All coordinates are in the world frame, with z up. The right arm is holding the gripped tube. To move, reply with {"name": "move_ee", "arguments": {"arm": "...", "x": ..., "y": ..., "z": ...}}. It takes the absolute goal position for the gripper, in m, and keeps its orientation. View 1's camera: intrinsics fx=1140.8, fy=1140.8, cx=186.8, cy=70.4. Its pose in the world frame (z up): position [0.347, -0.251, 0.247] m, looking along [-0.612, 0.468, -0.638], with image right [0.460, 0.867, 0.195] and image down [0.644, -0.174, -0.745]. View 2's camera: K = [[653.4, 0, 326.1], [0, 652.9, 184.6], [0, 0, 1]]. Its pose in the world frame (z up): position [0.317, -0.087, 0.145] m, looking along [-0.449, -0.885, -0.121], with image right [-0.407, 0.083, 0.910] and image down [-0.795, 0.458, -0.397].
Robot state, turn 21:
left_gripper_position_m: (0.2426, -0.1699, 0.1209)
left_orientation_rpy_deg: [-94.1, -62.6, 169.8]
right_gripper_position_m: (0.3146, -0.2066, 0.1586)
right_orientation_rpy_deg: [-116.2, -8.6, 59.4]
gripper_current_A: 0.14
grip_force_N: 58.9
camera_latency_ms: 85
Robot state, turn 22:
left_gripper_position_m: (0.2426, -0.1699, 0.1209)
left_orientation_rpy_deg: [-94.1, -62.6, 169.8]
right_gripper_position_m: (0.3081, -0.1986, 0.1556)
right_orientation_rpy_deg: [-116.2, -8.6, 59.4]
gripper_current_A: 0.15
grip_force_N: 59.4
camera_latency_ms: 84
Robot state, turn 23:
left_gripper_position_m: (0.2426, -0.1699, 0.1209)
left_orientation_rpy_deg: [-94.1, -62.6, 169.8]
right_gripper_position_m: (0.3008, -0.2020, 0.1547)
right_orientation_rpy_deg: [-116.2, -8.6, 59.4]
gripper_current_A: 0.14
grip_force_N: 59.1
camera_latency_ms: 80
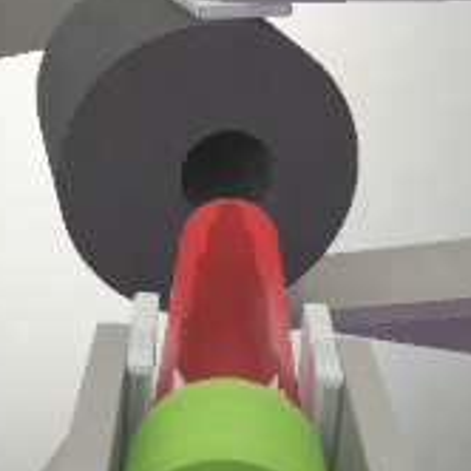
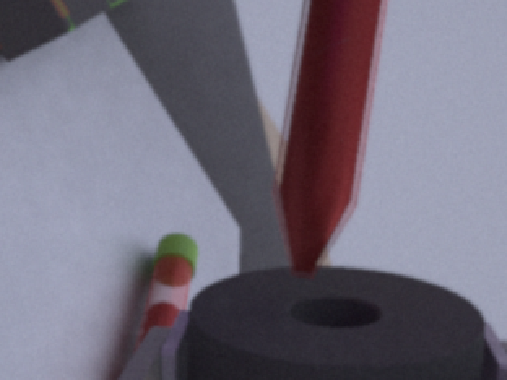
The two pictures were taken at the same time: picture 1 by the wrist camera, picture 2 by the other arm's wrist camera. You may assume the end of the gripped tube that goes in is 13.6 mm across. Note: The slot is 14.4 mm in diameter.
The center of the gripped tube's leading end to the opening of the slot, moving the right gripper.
{"name": "move_ee", "arguments": {"arm": "right", "x": 0.2946, "y": -0.1993, "z": 0.1572}}

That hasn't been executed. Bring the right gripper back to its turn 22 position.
{"name": "move_ee", "arguments": {"arm": "right", "x": 0.3081, "y": -0.1986, "z": 0.1556}}
